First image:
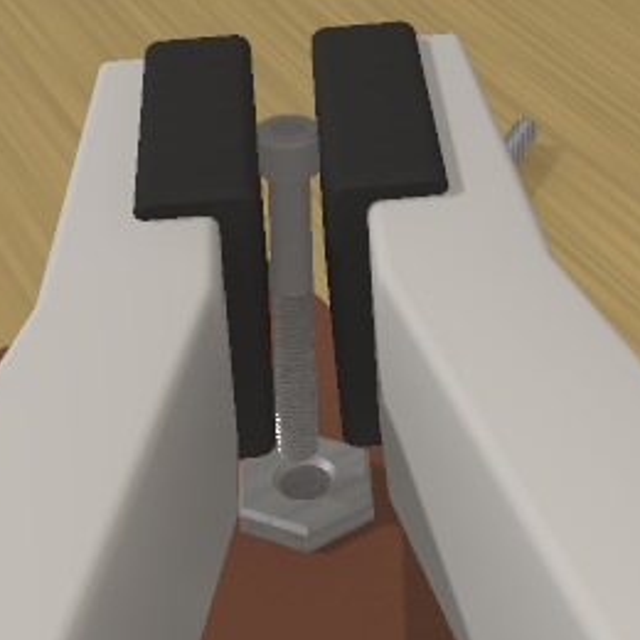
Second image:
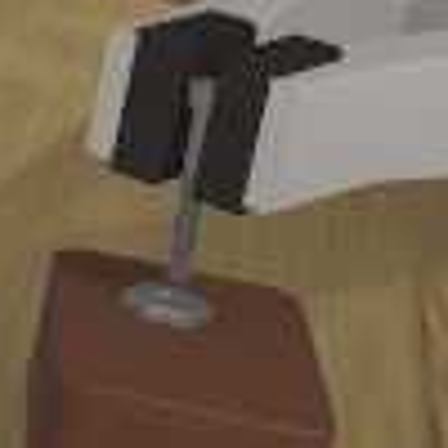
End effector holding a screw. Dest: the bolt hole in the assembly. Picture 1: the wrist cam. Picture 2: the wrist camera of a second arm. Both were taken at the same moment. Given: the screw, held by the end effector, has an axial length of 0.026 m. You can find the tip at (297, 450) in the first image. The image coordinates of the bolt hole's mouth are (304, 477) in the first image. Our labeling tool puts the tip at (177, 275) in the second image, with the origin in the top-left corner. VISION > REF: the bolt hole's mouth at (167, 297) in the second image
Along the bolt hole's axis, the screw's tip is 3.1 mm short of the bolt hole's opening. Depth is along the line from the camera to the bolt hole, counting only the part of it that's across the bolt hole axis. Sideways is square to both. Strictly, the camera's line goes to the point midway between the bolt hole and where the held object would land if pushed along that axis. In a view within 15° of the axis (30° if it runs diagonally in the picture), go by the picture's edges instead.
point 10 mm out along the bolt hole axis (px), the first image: (296, 362)
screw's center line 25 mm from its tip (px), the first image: (287, 135)
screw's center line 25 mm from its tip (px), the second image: (210, 88)
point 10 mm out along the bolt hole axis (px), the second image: (184, 224)
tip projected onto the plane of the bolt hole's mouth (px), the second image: (172, 297)
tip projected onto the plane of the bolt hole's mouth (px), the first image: (300, 484)
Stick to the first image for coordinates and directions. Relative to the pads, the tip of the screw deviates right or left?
left
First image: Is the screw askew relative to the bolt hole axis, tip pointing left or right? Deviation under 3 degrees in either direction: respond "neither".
neither
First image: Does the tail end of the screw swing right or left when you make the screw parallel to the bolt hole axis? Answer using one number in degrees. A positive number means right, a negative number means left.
-2
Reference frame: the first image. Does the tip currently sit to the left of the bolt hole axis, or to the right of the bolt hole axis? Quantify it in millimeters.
left, 0.3 mm
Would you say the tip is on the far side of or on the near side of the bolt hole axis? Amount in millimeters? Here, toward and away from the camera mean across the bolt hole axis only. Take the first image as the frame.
near side, 0.7 mm
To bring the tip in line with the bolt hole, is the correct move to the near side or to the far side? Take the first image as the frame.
far side
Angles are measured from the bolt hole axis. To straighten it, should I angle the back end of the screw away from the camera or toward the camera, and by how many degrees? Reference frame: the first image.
Toward the camera, 2 degrees
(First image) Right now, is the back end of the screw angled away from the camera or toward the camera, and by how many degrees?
Away from the camera, 2 degrees
